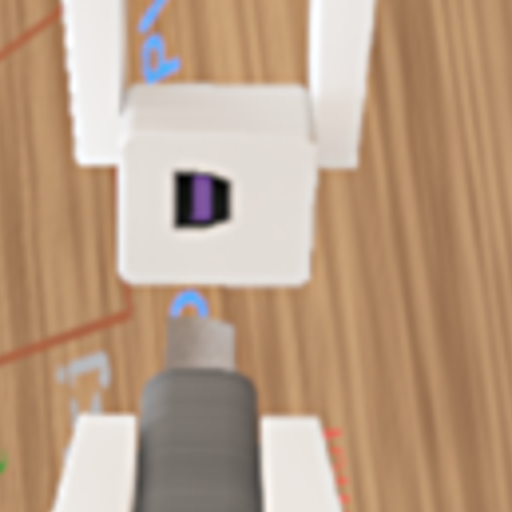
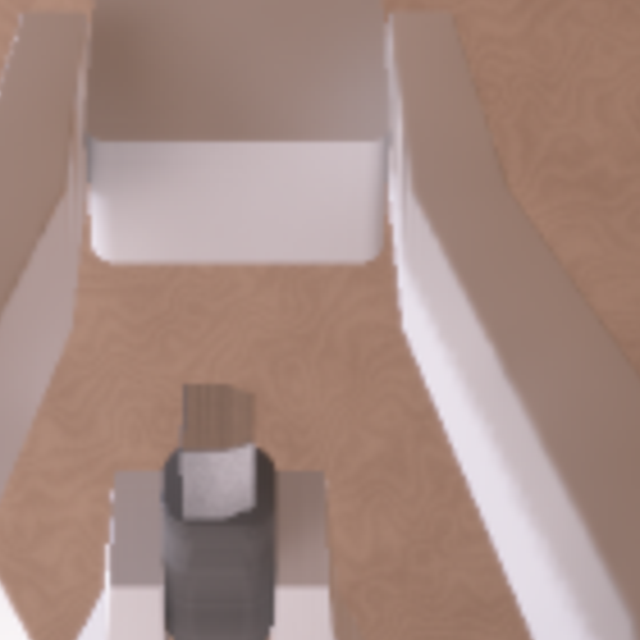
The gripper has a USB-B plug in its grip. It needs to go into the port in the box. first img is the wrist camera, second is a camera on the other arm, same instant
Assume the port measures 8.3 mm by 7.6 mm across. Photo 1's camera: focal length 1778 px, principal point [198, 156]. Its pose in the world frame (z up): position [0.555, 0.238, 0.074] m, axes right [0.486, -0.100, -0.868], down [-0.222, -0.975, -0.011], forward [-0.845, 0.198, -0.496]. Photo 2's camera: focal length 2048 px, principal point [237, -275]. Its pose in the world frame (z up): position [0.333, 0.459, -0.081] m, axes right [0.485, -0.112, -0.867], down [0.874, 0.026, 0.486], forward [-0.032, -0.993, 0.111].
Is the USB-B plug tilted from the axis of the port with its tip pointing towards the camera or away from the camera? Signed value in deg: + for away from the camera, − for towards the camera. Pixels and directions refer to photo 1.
0

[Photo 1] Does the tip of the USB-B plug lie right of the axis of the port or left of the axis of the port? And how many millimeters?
0.0 mm

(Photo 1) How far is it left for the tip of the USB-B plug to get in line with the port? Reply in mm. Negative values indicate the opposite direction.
0.0
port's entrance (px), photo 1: [202, 200]
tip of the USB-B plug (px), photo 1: [200, 347]
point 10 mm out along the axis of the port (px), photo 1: [201, 236]
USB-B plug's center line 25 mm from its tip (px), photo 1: [198, 482]
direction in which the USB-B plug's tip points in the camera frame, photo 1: [0.01, -0.42, 0.91]
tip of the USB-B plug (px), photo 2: [218, 416]
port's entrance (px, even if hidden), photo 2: [215, 181]
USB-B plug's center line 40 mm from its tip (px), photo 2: [220, 624]
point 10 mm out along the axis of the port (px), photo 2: [216, 251]
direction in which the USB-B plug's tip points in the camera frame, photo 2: [0.00, -0.79, -0.61]
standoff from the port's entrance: 36.2 mm
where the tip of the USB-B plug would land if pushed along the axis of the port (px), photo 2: [215, 181]
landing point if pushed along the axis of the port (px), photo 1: [202, 200]
